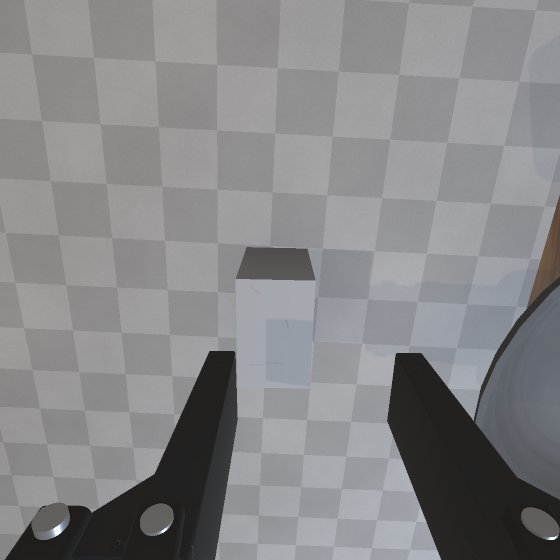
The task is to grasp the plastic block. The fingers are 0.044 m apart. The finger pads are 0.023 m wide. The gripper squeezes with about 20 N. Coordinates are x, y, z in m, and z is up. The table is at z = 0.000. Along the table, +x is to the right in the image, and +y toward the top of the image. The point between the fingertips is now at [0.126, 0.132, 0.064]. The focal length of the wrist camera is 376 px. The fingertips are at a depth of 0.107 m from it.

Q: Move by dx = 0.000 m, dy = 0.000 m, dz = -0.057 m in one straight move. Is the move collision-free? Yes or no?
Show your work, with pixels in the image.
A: Path of the gripper's tip: [313, 387] to [303, 307]
Height above the table: 0.064 m to 0.007 m
After 0.023 m, a finger hits the plastic block at [237, 375].
Answer: No
